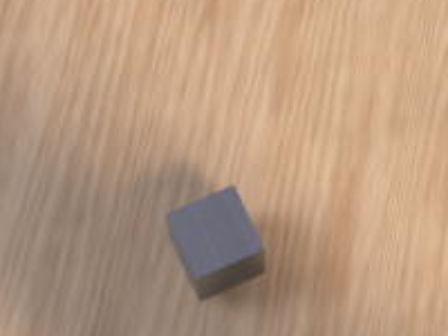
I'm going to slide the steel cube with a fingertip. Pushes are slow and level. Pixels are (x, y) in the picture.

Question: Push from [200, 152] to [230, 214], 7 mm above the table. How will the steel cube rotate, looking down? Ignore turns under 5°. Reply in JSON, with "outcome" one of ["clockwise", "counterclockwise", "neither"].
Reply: {"outcome": "clockwise"}
